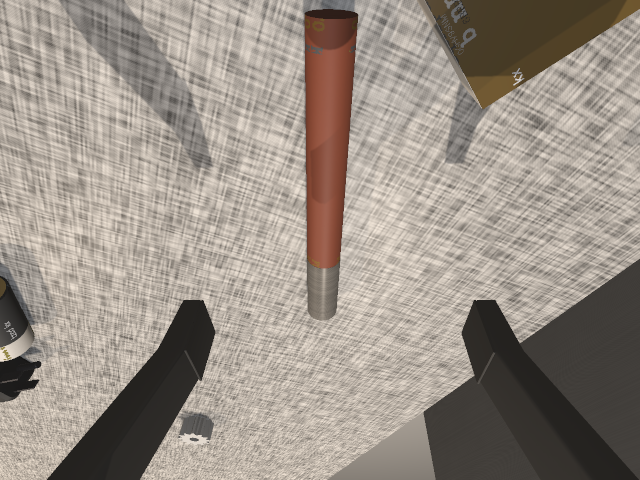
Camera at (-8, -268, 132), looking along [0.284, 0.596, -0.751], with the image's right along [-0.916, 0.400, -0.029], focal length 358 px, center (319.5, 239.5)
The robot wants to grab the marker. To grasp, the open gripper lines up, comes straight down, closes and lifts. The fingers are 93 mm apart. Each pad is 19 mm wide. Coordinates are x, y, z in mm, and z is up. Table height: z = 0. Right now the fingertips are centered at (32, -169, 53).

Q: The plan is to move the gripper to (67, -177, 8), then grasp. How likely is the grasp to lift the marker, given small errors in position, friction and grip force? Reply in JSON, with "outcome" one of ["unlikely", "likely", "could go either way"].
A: {"outcome": "likely"}

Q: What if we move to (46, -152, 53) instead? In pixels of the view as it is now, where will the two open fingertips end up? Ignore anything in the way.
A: (205, 347) and (436, 349)

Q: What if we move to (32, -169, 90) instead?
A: (177, 420) and (503, 425)

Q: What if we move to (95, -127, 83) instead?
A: (124, 462) and (343, 467)

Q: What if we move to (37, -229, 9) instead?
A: (133, 125) and (390, 119)

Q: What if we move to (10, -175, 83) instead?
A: (232, 373) and (576, 376)

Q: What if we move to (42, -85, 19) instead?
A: (293, 353) and (454, 354)

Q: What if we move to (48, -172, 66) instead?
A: (155, 353) and (425, 355)

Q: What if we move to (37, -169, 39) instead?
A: (208, 290) and (443, 290)
